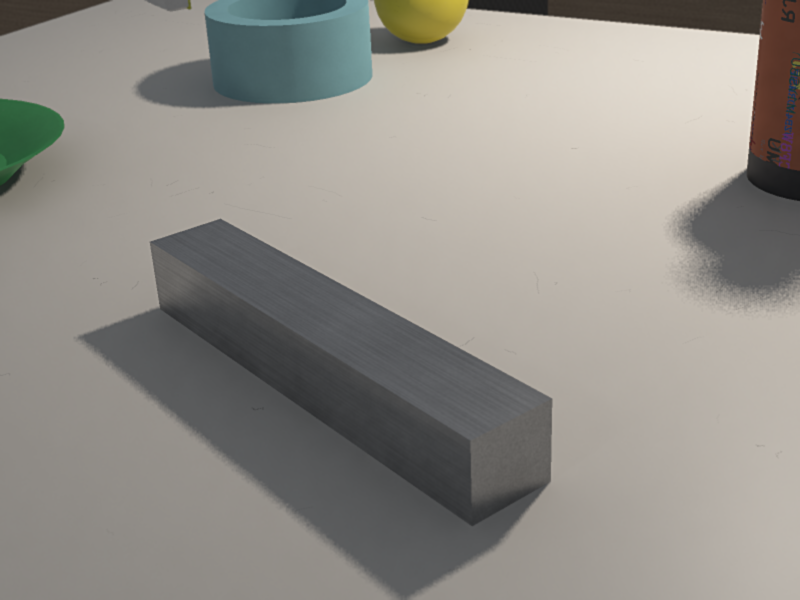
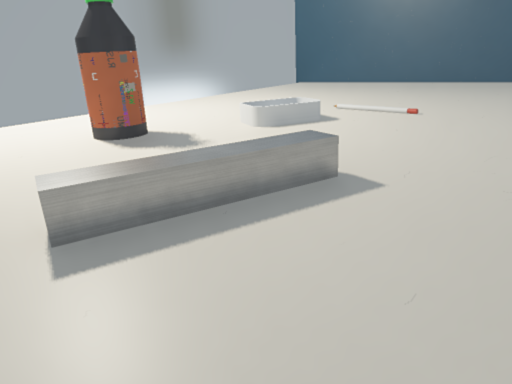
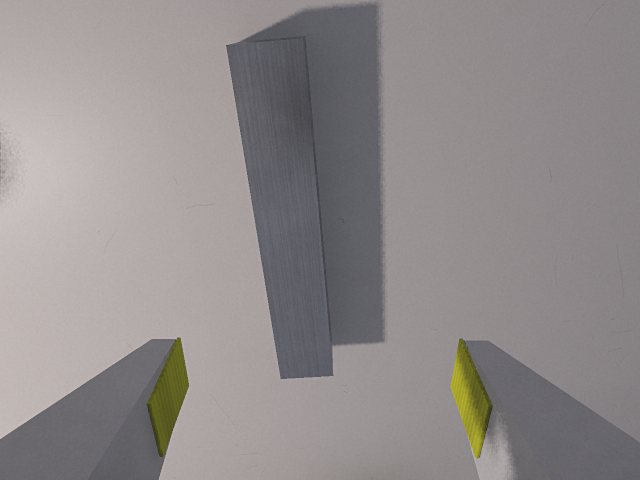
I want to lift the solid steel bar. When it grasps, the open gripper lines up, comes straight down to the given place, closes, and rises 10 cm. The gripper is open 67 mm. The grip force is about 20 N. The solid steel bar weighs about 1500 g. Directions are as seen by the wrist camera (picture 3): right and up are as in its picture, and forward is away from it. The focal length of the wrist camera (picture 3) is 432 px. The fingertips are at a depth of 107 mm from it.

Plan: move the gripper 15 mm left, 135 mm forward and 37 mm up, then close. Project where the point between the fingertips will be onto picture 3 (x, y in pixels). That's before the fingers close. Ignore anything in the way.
(293, 227)

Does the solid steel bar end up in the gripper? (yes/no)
yes

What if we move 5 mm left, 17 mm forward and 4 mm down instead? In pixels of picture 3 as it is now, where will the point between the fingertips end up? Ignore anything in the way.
(301, 361)

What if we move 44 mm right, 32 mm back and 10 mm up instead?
(568, 354)
